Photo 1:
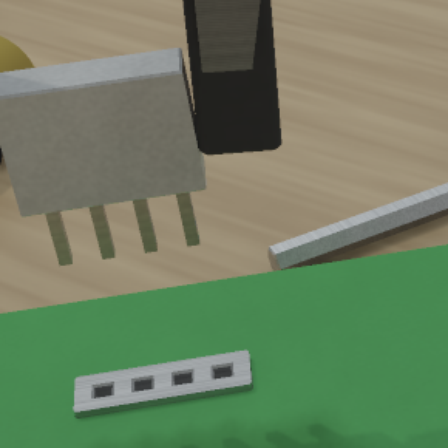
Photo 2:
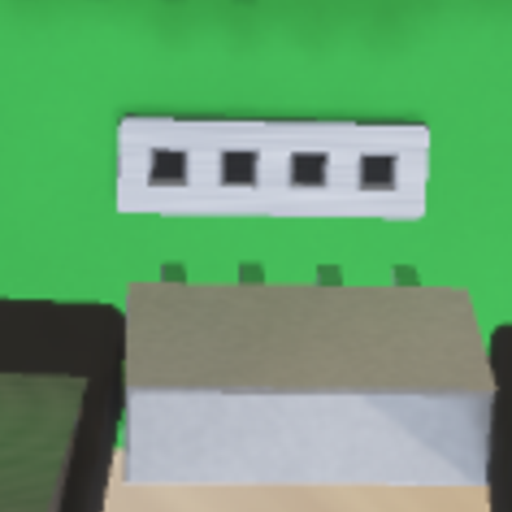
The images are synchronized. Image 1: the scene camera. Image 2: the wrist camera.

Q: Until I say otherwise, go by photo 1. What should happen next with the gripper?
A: It's lined up and straight, so slide it straight in.
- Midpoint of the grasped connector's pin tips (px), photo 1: [130, 251]
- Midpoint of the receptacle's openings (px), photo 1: [162, 380]
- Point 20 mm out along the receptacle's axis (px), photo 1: [131, 252]
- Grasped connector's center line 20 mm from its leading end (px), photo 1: [94, 107]
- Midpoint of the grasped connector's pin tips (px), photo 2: [289, 274]
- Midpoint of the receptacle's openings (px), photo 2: [273, 169]
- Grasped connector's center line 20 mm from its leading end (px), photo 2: [306, 404]
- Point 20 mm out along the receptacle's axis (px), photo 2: [287, 277]
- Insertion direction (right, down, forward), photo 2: [-0.12, -0.26, 0.96]
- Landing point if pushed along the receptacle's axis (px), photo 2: [275, 165]
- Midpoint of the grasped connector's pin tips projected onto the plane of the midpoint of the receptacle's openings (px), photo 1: [162, 382]
